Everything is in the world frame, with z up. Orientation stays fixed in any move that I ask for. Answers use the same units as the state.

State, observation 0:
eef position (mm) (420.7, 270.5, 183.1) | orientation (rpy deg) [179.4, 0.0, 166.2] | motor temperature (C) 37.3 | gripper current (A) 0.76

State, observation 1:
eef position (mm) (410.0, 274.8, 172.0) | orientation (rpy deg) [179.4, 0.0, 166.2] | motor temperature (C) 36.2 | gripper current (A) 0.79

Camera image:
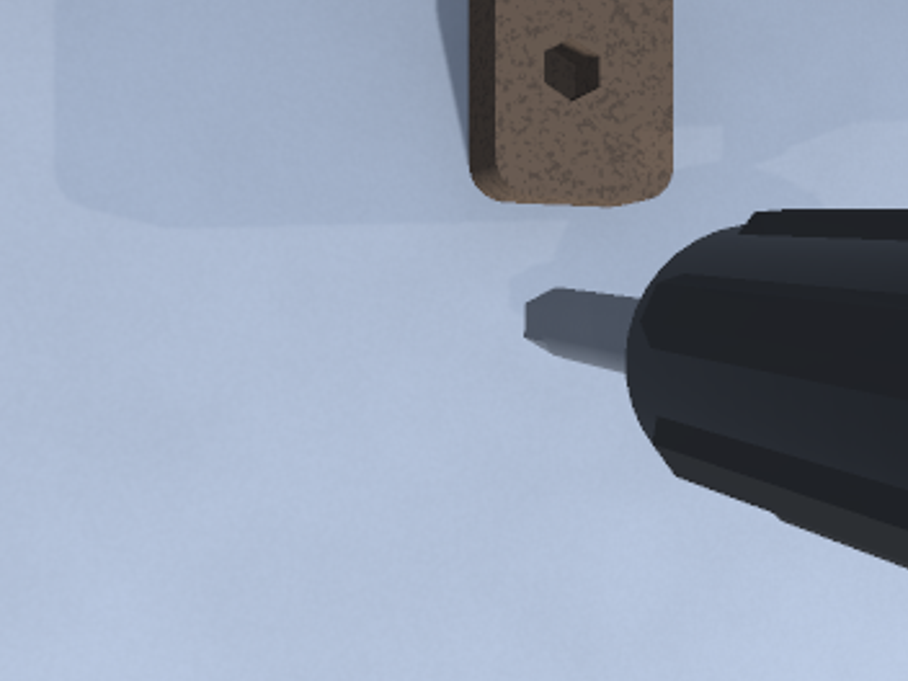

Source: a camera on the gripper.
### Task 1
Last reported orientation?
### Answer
[179.4, 0.0, 166.2]

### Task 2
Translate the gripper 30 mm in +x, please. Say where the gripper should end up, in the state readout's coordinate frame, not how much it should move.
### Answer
(440.0, 274.8, 172.0)

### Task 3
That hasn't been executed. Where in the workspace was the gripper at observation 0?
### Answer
(420.7, 270.5, 183.1)

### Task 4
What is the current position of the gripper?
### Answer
(410.0, 274.8, 172.0)
